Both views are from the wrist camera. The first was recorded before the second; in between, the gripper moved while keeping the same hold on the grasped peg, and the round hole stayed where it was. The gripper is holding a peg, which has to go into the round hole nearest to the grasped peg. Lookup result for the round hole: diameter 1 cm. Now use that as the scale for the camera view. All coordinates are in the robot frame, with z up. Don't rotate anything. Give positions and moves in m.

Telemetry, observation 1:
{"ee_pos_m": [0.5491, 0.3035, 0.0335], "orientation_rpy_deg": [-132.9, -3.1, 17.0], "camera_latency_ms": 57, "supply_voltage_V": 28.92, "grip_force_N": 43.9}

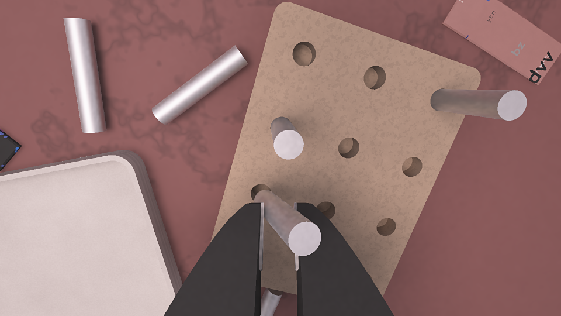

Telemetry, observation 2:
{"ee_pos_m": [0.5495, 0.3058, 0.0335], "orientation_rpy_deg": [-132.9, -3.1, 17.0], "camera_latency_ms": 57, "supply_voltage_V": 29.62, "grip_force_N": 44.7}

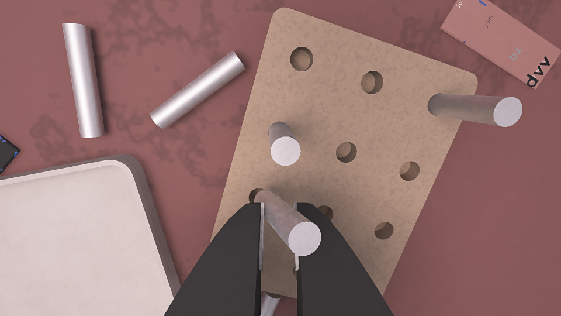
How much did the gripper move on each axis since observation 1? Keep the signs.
[0.0004, 0.0023, 0.0000]
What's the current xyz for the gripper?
[0.5495, 0.3058, 0.0335]
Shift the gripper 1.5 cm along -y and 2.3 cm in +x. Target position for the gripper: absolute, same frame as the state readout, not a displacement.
[0.5725, 0.2908, 0.0335]
